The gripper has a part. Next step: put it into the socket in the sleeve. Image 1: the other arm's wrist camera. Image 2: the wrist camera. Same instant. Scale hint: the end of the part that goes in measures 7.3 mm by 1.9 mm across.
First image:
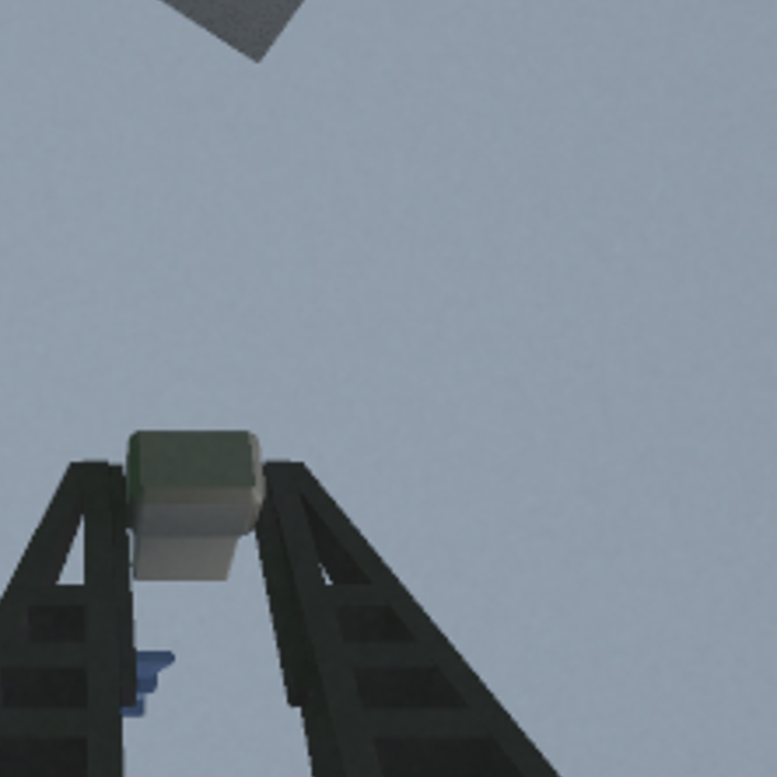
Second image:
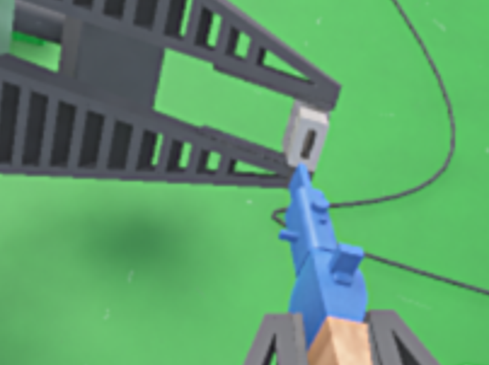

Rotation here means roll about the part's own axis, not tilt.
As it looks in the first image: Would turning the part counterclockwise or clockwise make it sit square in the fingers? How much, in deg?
Clockwise, 20.4°
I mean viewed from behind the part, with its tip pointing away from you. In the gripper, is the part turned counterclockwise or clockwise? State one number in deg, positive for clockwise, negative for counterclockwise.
+20.4
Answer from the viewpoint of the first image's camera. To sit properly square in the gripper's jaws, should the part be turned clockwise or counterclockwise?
Clockwise
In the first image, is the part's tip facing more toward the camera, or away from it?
Toward
